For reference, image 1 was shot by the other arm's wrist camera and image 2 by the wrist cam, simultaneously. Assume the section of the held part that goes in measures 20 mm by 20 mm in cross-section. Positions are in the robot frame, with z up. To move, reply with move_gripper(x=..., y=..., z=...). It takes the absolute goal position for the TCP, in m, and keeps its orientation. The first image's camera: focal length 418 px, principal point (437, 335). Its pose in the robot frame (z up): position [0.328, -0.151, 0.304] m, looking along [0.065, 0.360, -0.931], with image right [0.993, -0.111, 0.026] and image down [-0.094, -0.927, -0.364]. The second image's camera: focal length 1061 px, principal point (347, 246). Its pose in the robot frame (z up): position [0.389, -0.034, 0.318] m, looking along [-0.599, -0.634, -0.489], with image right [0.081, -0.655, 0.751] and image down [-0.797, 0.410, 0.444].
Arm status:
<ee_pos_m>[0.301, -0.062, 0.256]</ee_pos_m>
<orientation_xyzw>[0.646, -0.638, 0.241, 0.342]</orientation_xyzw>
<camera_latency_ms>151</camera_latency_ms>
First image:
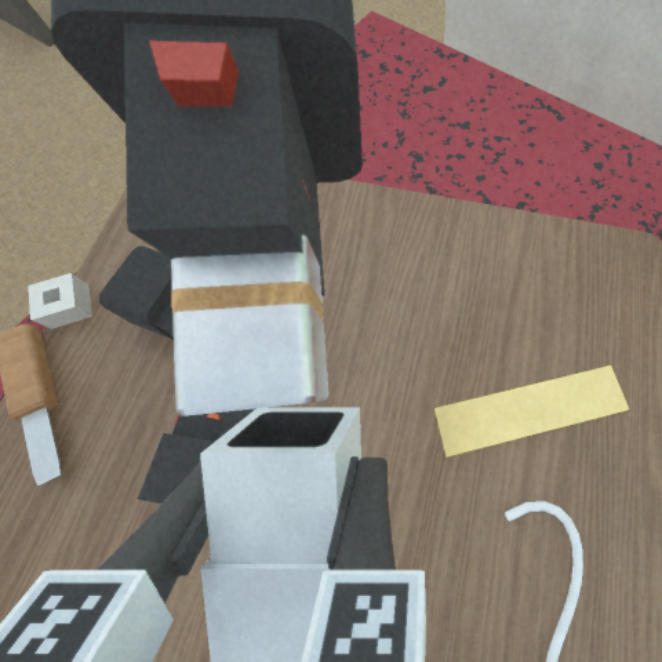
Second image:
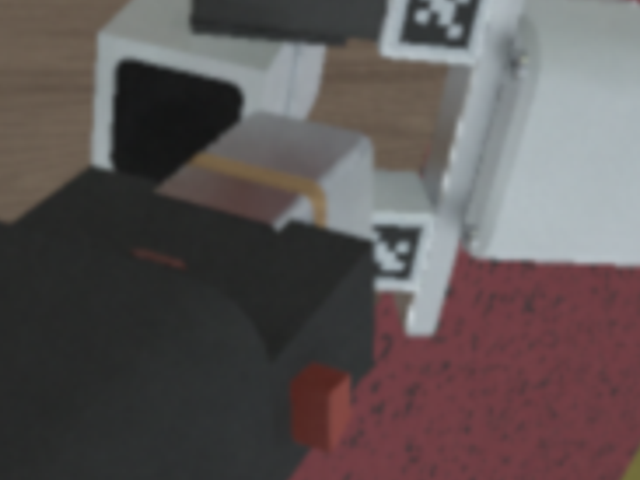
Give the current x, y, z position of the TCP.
[0.301, -0.062, 0.256]

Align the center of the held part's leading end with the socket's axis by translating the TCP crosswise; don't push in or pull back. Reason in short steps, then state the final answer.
Now at [0.301, -0.062, 0.256]
Move by [-0.003, 0.013, -0.021]
x: 0.301 - 0.003 = 0.298
y: -0.062 + 0.013 = -0.049
z: 0.256 - 0.021 = 0.235
Answer: move_gripper(x=0.298, y=-0.049, z=0.235)

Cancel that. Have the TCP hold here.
move_gripper(x=0.301, y=-0.062, z=0.256)
